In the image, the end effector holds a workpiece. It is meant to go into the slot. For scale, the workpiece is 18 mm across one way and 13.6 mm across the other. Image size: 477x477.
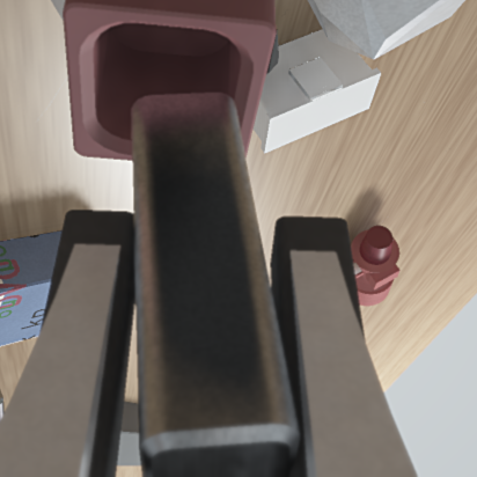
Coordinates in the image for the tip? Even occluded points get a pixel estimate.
(183, 143)
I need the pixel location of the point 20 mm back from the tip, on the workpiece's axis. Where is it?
(195, 252)
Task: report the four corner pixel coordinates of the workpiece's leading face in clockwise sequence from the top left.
(137, 97), (228, 93), (224, 184), (143, 188)
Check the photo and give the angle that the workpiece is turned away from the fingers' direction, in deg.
6
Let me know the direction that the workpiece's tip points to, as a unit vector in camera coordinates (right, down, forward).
[-0.09, -0.69, 0.71]
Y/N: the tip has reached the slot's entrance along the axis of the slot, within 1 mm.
No
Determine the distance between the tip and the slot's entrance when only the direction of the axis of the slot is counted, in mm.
7.3
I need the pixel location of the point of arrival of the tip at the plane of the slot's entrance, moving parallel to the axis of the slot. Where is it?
(186, 103)
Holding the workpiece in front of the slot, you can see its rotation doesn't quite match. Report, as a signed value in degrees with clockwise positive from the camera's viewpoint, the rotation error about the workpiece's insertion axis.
-5 degrees
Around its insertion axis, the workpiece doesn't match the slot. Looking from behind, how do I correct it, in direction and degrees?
Clockwise by 5°
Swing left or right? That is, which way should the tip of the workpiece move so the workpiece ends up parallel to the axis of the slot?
Right
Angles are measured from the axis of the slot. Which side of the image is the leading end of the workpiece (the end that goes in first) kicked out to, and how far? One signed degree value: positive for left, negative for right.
6°
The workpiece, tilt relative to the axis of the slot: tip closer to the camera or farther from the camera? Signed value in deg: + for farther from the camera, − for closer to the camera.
+12
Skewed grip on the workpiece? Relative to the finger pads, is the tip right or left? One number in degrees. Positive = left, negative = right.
+6
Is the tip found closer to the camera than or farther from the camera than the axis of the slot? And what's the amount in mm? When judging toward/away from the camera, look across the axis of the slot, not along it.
0.5 mm farther
